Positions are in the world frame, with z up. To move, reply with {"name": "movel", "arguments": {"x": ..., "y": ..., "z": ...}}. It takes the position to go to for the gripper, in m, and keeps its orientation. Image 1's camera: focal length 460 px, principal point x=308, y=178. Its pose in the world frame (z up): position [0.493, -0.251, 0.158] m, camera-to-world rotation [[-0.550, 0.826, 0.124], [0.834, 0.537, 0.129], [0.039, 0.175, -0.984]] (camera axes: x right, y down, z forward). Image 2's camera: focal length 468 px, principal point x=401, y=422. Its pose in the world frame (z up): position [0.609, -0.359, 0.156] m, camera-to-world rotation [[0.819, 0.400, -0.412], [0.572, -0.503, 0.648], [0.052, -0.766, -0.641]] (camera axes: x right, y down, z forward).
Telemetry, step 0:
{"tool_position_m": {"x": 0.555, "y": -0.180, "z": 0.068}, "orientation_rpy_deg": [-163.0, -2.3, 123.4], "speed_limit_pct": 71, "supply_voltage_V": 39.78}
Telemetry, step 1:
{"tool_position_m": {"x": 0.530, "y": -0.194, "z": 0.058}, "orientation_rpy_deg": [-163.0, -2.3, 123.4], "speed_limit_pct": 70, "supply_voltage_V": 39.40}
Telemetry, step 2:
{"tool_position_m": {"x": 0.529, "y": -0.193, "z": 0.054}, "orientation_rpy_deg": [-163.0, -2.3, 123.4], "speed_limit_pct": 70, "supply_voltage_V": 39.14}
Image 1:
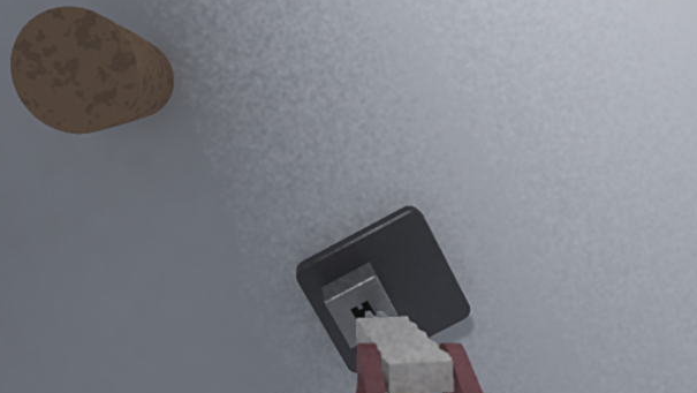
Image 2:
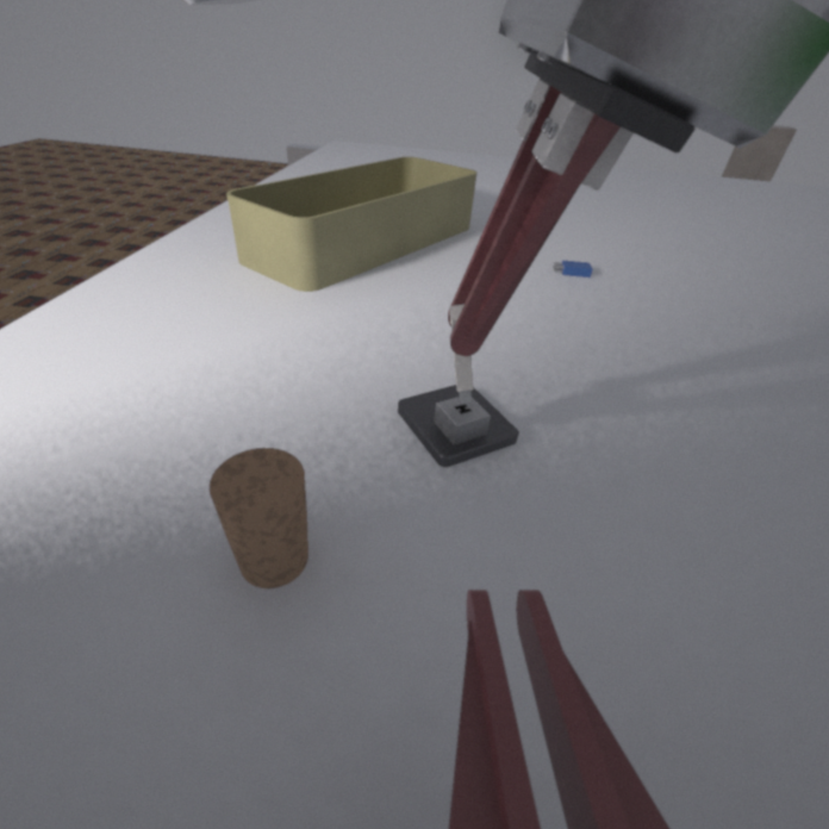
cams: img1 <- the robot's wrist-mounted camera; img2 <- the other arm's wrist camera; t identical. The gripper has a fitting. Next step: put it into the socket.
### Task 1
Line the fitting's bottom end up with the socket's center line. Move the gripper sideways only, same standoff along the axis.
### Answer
{"name": "movel", "arguments": {"x": 0.530, "y": -0.196, "z": 0.054}}
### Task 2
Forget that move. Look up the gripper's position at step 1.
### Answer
{"x": 0.530, "y": -0.194, "z": 0.058}
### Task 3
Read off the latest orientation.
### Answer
[-163.0, -2.3, 123.4]
